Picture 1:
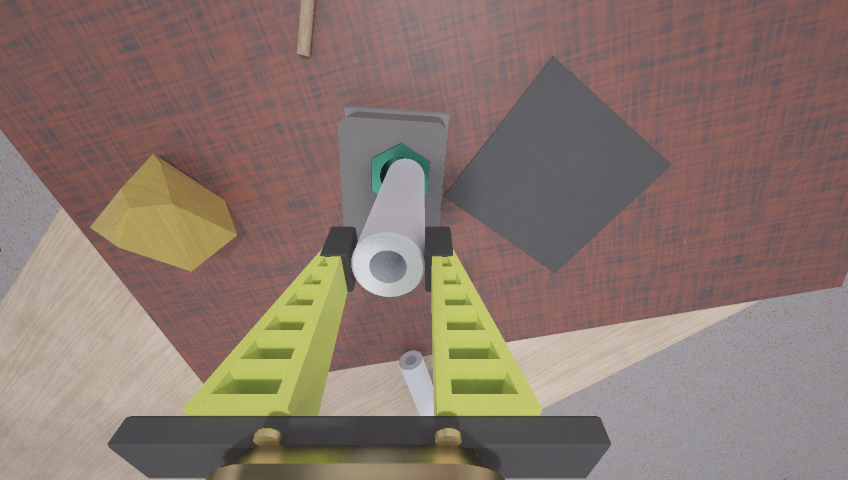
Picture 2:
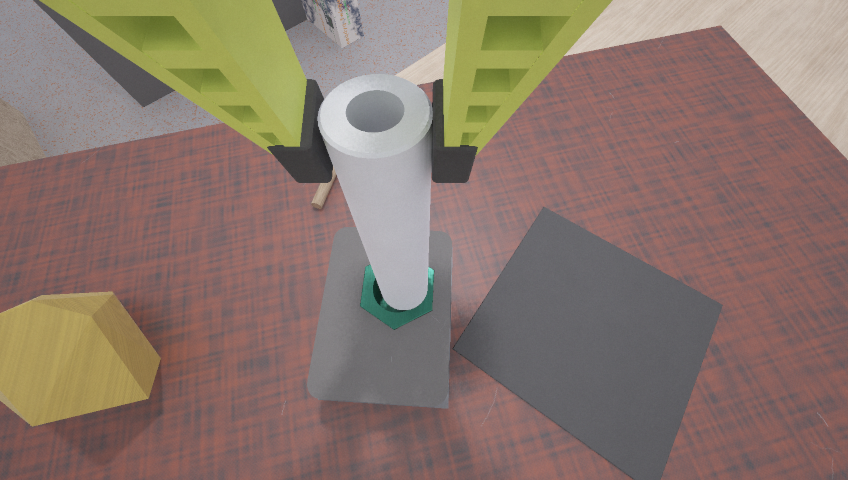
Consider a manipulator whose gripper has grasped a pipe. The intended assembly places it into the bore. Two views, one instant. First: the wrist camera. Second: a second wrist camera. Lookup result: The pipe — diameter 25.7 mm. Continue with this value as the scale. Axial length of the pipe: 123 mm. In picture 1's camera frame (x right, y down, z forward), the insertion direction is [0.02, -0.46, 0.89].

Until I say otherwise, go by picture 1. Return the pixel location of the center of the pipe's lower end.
[405, 177]

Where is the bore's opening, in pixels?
[400, 177]

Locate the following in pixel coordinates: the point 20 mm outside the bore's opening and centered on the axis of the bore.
[397, 186]

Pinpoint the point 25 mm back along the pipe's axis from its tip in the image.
[403, 187]

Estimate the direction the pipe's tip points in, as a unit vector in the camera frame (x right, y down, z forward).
[0.00, -0.42, 0.91]

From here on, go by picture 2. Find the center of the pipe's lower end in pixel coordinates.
[404, 287]

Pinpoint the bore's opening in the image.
[397, 287]

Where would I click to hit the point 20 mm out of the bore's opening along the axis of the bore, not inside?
[394, 276]

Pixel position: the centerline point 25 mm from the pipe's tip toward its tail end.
[401, 270]

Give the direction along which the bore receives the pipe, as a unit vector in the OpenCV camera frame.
[0.02, 0.40, 0.91]

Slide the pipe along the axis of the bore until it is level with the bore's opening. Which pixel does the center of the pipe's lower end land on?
[404, 287]

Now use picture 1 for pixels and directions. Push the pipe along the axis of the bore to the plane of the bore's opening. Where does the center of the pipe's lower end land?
[405, 177]

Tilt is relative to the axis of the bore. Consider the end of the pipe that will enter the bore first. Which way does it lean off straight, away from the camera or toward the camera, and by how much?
Away from the camera, 3°

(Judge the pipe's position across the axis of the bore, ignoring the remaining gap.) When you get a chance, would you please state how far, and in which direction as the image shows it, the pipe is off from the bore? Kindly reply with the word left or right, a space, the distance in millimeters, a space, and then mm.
right 4 mm

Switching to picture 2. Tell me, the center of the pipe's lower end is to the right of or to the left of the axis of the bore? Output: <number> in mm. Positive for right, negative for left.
4

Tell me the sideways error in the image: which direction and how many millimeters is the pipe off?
Right, 4 mm
